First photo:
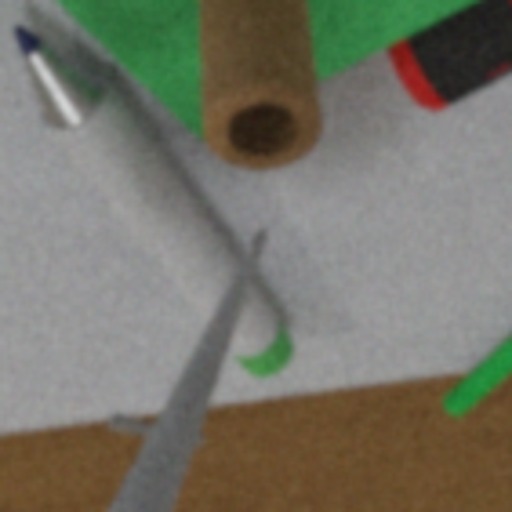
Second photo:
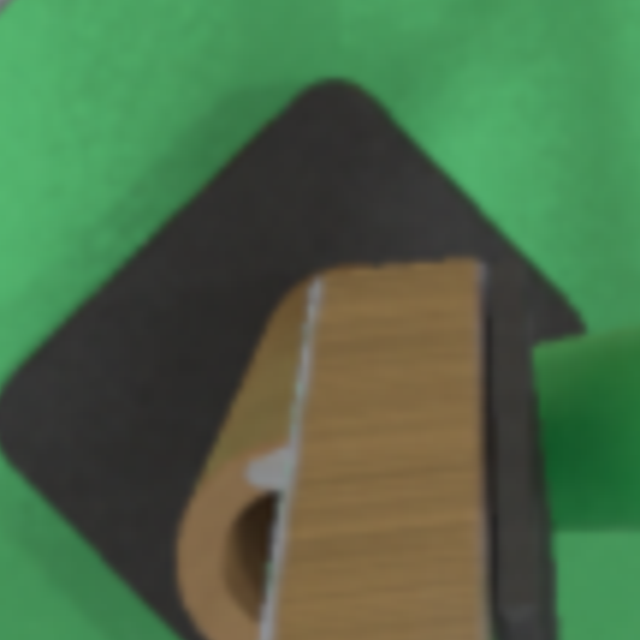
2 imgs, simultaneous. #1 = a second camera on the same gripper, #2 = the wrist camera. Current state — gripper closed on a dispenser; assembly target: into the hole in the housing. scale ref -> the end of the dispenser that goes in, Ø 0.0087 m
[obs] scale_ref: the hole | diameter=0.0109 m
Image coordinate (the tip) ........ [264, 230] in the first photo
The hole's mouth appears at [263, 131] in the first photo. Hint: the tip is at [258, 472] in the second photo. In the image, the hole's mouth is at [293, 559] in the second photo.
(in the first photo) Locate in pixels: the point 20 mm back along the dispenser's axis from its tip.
[212, 349]
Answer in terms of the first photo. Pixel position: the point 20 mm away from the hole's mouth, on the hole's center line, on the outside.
[271, 237]
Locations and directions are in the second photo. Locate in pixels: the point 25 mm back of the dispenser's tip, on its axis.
[364, 460]
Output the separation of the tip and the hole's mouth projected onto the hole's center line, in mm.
10.6 mm
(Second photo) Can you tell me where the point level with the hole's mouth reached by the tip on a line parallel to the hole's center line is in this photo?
[275, 427]
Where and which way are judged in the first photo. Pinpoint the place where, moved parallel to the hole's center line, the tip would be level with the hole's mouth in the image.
[260, 177]
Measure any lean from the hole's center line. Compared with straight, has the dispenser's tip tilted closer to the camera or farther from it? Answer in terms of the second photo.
Farther from the camera.
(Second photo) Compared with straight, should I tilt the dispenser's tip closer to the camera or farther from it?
Closer to the camera.
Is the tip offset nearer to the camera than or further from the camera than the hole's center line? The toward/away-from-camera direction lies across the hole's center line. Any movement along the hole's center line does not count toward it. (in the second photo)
nearer
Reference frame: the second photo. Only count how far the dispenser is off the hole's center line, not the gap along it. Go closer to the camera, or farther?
Farther.
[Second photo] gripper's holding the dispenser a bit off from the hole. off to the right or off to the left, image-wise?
to the left
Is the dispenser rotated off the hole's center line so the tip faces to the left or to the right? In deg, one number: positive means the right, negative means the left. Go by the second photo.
-14.6
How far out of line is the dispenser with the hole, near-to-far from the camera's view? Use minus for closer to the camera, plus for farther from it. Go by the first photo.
+9.9 mm
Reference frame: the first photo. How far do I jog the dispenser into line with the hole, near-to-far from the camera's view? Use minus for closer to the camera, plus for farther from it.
-9.9 mm
